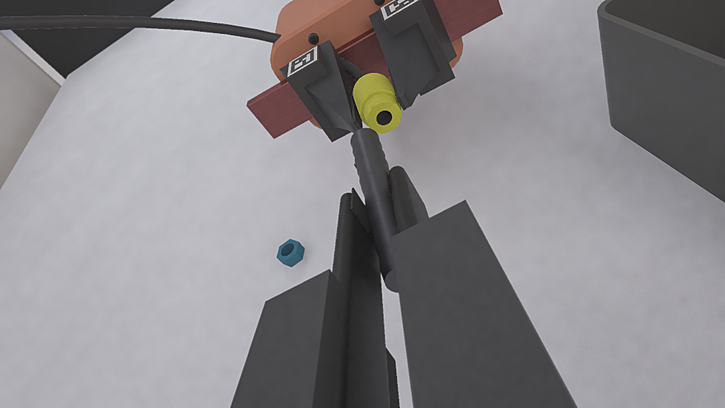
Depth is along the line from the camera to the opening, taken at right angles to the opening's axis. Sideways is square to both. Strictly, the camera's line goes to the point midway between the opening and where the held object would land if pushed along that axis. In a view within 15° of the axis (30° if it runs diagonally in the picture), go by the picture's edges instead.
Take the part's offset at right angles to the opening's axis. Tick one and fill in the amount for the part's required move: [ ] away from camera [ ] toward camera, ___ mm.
Toward camera, 1.3 mm
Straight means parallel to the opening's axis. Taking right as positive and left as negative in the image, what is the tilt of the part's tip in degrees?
2°
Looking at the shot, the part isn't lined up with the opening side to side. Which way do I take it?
Right
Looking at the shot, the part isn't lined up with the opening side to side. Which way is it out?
Left
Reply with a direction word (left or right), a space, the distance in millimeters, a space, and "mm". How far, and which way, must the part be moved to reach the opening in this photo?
right 9.6 mm
